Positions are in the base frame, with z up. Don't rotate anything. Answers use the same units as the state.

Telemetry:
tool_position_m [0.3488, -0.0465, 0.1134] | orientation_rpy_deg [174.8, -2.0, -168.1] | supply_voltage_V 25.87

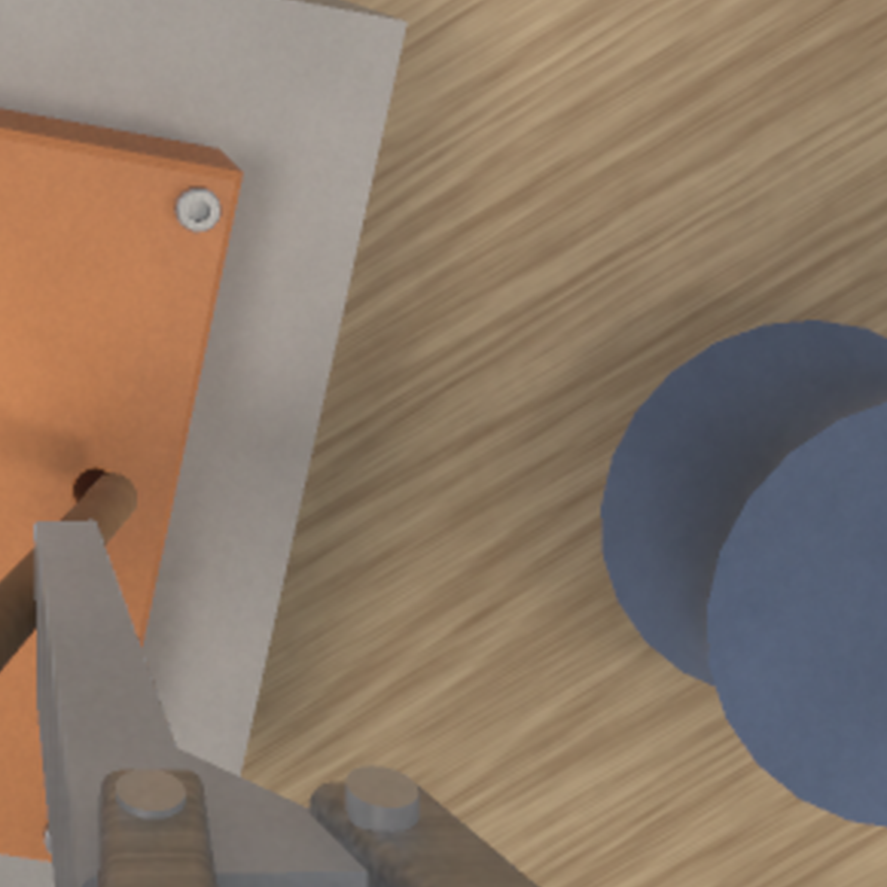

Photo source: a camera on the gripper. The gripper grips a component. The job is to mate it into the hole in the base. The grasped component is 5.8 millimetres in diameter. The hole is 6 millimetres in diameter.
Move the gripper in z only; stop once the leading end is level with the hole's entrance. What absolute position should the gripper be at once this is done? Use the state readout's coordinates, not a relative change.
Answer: [0.3488, -0.0465, 0.1064]

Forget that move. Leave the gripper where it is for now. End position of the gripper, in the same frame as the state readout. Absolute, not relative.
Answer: [0.3488, -0.0465, 0.1134]
